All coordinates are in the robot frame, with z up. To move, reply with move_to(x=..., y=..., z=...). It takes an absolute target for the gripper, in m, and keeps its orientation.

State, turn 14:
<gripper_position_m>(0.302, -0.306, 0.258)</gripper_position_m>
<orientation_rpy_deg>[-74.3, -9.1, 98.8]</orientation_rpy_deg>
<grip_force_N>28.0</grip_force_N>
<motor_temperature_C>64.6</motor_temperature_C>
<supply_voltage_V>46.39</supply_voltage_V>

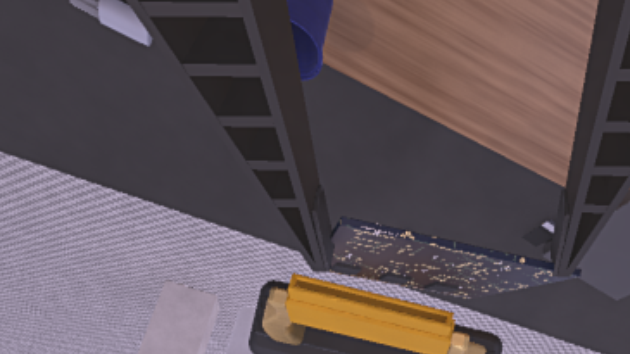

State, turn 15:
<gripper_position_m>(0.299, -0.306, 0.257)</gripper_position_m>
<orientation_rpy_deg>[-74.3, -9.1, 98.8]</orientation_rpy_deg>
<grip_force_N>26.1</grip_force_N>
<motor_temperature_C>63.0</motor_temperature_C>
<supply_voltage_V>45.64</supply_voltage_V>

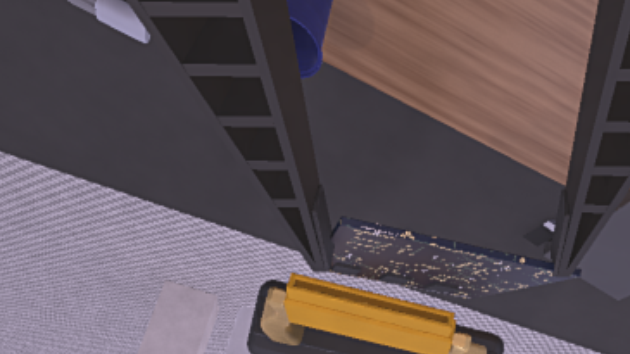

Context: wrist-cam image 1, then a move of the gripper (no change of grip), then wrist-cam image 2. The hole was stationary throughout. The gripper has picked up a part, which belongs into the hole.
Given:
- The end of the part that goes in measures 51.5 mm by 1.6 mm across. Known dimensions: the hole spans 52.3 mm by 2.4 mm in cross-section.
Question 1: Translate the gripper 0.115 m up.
move_to(x=0.299, y=-0.306, z=0.372)
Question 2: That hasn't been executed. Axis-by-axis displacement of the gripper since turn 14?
(-0.003, 0.000, -0.001)
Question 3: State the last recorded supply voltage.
45.64 V
